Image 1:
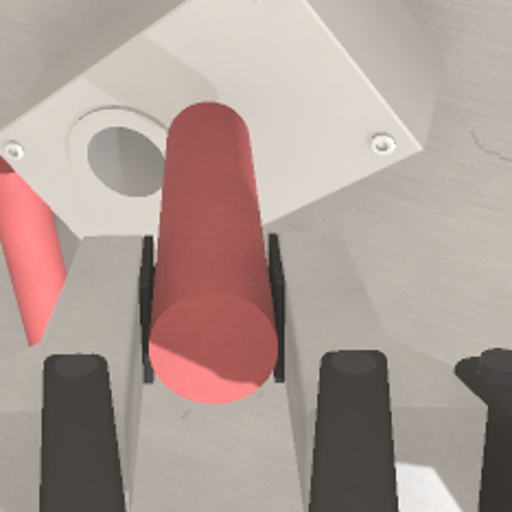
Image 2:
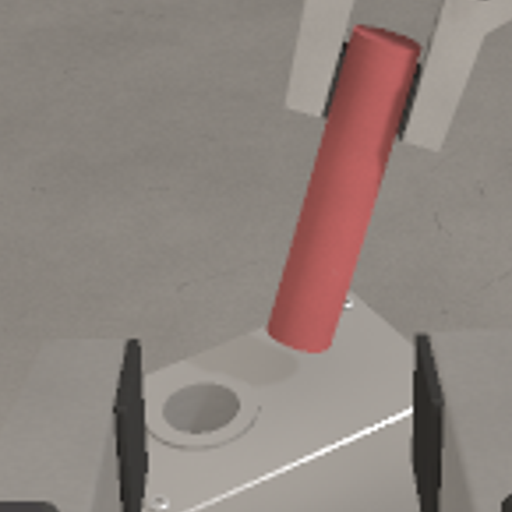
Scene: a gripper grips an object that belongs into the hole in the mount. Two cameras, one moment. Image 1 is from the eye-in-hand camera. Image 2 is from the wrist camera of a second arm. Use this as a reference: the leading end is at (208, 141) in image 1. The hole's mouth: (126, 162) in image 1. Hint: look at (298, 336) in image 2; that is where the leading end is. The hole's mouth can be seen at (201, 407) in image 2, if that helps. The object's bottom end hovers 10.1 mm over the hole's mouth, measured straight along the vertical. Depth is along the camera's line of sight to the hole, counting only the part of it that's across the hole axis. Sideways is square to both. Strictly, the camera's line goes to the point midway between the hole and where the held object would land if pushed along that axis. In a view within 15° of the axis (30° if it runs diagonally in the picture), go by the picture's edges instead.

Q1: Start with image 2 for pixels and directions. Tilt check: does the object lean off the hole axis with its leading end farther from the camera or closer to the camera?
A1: Closer
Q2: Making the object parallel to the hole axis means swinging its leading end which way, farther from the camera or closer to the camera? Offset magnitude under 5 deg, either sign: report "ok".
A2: Farther
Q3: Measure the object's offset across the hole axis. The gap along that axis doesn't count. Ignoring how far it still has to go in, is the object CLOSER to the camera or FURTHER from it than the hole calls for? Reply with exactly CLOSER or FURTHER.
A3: FURTHER
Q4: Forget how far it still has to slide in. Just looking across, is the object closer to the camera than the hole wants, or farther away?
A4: farther away
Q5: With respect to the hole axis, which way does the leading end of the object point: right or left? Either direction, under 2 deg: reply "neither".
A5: Left
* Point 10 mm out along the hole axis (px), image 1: (109, 189)
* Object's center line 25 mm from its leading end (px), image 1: (209, 190)
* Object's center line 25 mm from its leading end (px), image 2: (327, 243)
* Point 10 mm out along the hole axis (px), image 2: (196, 375)
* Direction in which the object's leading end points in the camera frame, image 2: [-0.23, 0.89, 0.38]
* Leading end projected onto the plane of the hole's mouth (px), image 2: (301, 368)
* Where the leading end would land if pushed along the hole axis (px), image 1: (222, 113)
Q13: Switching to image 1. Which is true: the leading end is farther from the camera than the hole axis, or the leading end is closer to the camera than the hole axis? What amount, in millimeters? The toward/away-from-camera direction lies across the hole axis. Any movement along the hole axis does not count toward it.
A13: 25 mm closer
